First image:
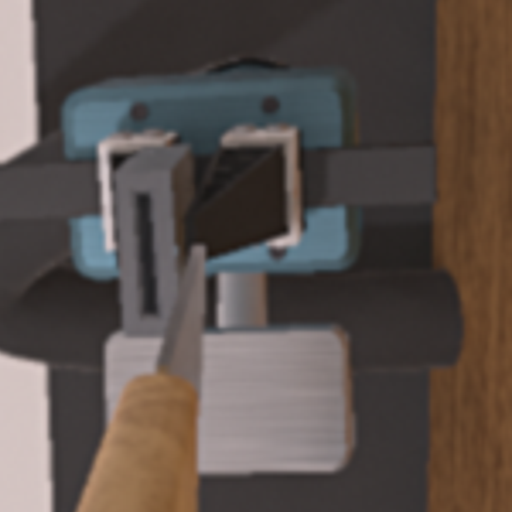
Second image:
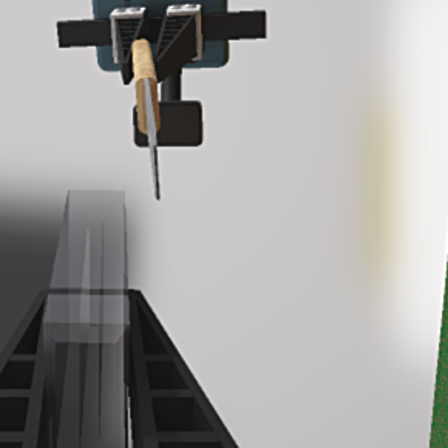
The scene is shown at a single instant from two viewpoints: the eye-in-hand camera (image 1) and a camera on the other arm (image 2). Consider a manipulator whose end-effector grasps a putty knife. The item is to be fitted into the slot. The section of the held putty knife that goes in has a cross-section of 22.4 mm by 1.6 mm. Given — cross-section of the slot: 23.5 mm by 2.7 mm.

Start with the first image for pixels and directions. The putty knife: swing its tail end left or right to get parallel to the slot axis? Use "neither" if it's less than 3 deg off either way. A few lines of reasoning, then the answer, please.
Tip at [201, 307]
50 mm back along its center line: [169, 432]
If it were straight, that would be at [165, 401]
The difference has a component of 3.3 px right
At about 8.89 px/mm, that's 3.3 / 8.89 = 0.4 mm
Its tail end leans asin(0.4 / 50) = 0° that way
=> neither
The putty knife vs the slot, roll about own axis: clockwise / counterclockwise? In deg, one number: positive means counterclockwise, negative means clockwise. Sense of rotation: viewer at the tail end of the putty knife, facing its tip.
-5
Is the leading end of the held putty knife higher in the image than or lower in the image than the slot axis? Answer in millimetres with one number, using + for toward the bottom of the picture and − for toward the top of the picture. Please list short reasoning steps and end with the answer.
Tip at [201, 307], slot at [147, 255]
Gap along the axis ≈ 63.0 mm
Pushed straight in, it lands at [228, 235]
Its miss has a component of 21.4 px toward the top of the picture
Scale that way ≈ 5.29 px/mm
Offset = 21.4 / 5.29 = 4.0 mm
=> -4.0
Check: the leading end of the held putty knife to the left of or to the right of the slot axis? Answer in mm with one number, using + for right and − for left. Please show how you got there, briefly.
Tip at [201, 307], slot at [147, 255]
Gap along the axis ≈ 63.0 mm
Pushed straight in, it lands at [228, 235]
Its miss has a component of 81.2 px right
Scale that way ≈ 5.36 px/mm
Offset = 81.2 / 5.36 = 15.1 mm
=> 15.1
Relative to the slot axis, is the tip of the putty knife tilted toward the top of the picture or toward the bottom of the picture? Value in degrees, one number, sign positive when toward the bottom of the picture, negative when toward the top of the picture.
-4
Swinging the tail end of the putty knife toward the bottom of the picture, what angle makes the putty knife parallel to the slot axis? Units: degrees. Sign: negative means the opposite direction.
-4
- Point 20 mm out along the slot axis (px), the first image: [133, 275]
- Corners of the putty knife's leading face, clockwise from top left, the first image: [200, 250], [205, 250], [202, 363], [197, 362]
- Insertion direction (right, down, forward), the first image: [0.12, -0.17, 0.98]
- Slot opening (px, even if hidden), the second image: [96, 267]
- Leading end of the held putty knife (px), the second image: [156, 173]
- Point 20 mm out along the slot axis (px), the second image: [98, 224]
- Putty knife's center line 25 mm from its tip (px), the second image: [152, 141]
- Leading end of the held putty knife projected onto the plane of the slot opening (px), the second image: [175, 282]
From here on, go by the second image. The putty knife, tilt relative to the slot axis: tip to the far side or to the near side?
Far side
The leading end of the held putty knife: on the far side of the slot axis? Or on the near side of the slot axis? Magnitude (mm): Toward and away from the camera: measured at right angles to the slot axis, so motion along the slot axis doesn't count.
Far side, 4.1 mm
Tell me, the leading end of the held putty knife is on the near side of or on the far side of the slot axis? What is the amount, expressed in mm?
Far side, 4.1 mm
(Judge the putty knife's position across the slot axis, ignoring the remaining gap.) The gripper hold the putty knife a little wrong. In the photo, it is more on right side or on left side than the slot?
Right side
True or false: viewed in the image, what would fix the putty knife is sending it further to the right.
False
